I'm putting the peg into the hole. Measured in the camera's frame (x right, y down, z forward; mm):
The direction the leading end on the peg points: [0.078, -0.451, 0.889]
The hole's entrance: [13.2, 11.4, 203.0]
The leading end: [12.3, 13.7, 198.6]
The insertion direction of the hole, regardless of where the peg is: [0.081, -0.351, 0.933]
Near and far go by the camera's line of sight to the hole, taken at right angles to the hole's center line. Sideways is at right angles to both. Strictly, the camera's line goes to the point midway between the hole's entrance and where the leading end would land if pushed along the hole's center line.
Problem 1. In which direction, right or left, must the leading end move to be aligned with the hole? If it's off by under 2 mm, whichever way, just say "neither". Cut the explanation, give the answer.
neither

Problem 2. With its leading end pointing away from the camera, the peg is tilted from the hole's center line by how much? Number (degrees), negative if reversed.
-6

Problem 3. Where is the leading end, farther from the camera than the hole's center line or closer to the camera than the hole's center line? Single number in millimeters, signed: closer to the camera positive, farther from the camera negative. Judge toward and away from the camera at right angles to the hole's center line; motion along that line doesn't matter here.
-0.6
